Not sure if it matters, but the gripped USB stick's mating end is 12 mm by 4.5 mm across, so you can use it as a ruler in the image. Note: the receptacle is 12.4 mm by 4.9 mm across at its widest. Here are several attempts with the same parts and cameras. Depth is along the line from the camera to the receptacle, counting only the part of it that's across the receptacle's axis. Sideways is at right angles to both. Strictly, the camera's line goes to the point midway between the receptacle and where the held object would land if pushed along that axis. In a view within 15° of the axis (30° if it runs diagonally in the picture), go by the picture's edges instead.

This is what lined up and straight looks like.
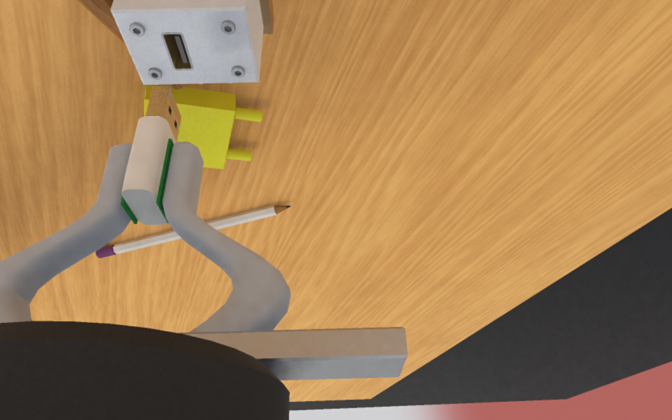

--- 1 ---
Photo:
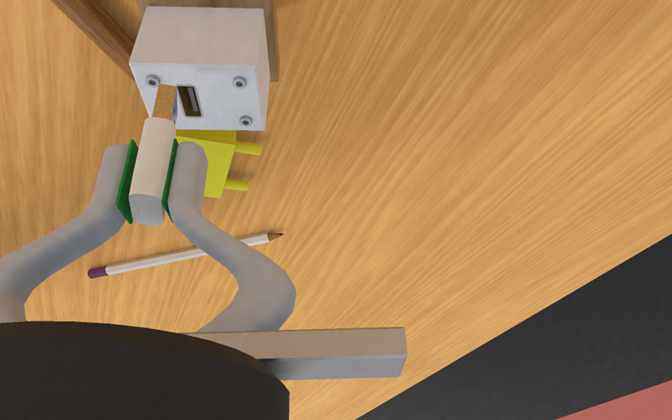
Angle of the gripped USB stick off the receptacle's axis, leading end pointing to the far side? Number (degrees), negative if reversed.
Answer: -5

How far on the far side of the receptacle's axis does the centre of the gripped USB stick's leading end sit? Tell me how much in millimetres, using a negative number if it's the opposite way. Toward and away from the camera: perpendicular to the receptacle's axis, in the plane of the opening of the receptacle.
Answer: -12.6

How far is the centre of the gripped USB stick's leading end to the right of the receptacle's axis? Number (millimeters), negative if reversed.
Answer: -5.7

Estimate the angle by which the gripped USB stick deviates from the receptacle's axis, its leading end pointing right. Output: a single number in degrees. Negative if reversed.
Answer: -2
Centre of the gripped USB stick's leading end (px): [168, 99]
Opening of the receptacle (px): [189, 101]
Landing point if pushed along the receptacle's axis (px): [176, 65]
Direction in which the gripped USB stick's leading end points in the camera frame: [-0.01, -0.88, 0.48]

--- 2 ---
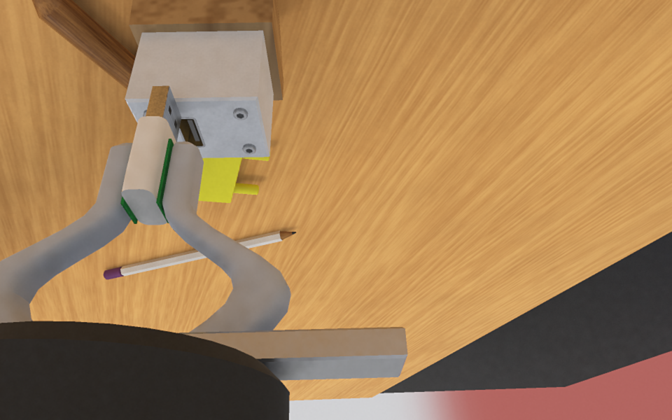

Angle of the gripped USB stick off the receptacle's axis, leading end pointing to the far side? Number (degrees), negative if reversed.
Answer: 2

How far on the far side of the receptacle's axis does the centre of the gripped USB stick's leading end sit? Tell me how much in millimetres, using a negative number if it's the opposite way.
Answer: -12.3

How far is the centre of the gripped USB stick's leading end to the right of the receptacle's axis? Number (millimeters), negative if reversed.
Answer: -7.4
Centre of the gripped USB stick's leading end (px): [167, 101]
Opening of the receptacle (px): [190, 133]
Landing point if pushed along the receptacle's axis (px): [168, 99]
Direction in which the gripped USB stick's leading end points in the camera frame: [-0.02, -0.85, 0.53]

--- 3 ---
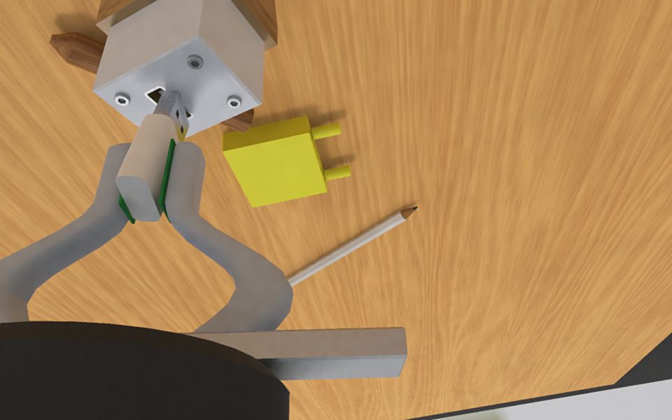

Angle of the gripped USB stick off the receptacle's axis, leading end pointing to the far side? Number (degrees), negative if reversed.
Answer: 5

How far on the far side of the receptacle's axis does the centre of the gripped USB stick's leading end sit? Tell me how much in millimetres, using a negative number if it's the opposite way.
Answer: -1.4

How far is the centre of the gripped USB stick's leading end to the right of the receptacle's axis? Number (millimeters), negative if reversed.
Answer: 2.0

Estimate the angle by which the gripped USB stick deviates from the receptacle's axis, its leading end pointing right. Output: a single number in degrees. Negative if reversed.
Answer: 9
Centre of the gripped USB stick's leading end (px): [177, 108]
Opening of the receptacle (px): [169, 105]
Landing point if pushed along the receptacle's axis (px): [177, 103]
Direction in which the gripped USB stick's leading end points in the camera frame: [0.05, -0.75, 0.66]
